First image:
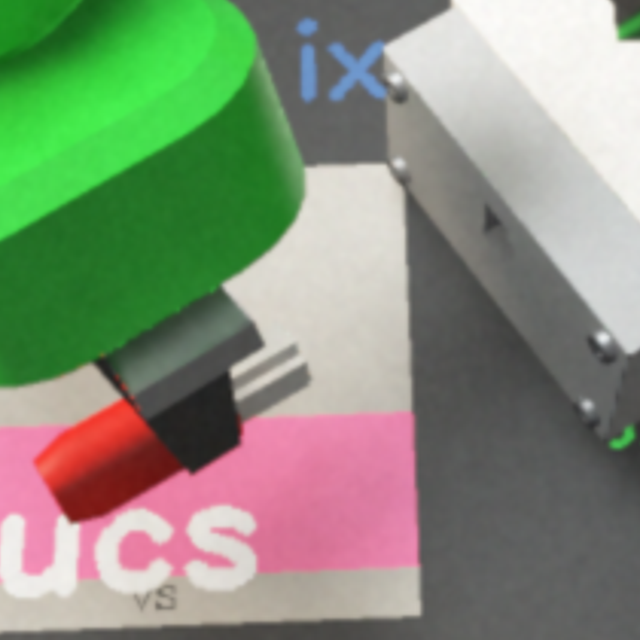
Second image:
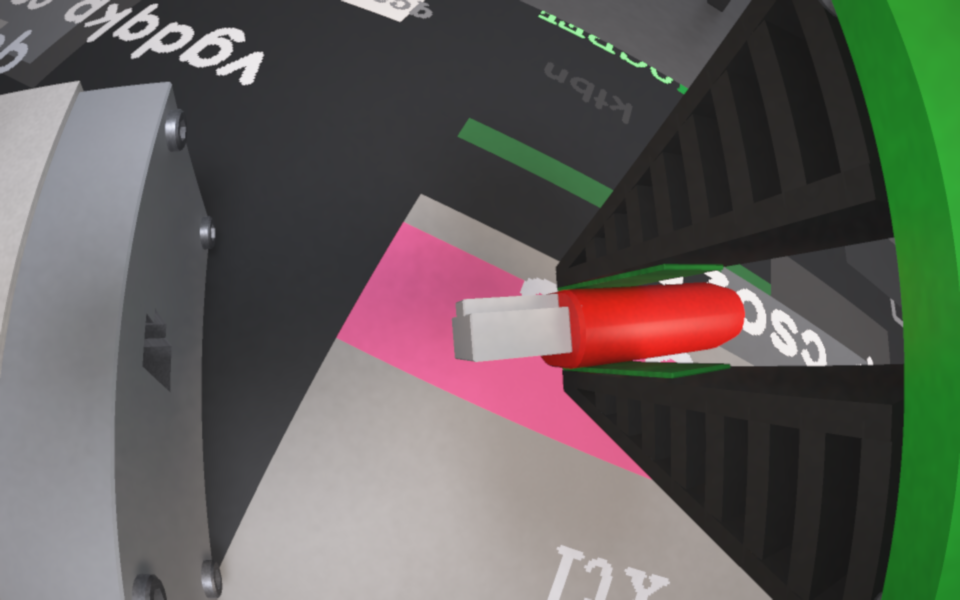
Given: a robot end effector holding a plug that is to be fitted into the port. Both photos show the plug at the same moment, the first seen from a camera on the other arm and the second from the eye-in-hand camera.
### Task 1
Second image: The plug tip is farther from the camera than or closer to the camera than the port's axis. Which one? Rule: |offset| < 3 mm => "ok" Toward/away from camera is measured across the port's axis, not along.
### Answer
ok
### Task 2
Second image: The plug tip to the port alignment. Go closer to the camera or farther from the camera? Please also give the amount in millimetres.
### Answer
Closer, 0.1 mm
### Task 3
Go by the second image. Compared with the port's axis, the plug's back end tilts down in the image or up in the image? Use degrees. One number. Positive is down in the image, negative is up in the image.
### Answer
-1
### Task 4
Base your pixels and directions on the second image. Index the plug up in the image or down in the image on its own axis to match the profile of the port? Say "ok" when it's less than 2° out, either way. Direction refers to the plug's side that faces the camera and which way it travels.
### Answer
Up
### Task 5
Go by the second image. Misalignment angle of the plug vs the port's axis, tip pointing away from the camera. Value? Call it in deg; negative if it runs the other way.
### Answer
2
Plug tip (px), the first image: [295, 353]
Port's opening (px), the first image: [495, 232]
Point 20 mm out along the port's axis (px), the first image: [406, 285]
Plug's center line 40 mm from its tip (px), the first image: [100, 465]
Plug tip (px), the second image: [461, 338]
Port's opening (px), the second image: [158, 355]
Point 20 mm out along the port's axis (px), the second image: [294, 349]
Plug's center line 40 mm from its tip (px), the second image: [680, 318]
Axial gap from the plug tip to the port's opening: 44.1 mm
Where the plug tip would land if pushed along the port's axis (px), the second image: [158, 354]
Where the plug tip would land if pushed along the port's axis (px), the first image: [495, 233]
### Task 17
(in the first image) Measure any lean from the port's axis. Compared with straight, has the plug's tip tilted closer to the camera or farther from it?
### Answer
Farther from the camera.
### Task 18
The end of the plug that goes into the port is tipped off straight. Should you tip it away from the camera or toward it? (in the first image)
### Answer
toward
